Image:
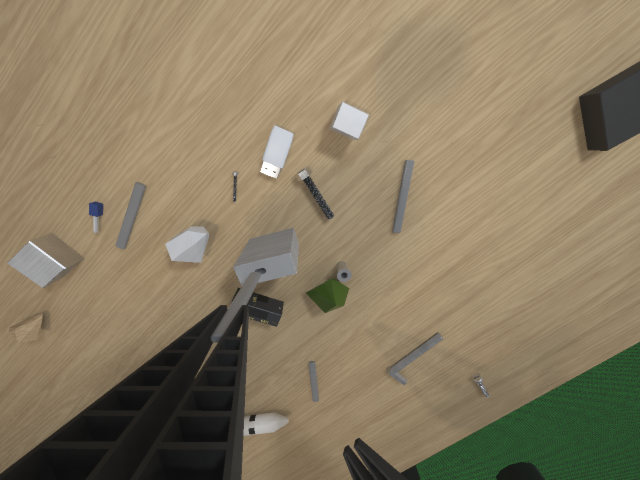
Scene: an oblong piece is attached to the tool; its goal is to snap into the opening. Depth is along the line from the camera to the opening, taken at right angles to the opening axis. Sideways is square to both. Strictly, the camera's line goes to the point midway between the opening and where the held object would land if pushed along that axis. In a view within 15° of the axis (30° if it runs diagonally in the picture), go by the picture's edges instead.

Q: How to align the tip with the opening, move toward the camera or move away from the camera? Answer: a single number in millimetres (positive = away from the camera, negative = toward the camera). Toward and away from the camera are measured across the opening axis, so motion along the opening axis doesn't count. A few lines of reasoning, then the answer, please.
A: Tip at (255, 274), opening at (260, 271)
Gap along the axis ≈ 7.6 mm
Pushed straight in, it lands at (257, 269)
Its miss has a component of 0.6 px toward the camera
Scale that way ≈ 1.13 px/mm
Offset = 0.6 / 1.13 = 0.5 mm
=> 0.5

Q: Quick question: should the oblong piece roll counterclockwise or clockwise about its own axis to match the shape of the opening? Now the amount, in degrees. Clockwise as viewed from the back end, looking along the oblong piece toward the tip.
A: Counterclockwise, 14 degrees

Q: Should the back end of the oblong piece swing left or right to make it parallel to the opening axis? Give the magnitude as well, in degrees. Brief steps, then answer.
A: Tip at (255, 274)
50 mm back along its center line: (232, 315)
If it were straight, that would be at (238, 319)
The difference has a component of 7.0 px left
At about 1.84 px/mm, that's 7.0 / 1.84 = 3.8 mm
Its back end leans asin(3.8 / 50) = 4° that way, so its tip points right
=> Right, 4 degrees
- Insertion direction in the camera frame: [-0.05, -0.37, 0.93]
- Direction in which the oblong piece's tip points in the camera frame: [0.00, -0.31, 0.95]
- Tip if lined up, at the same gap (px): (258, 276)
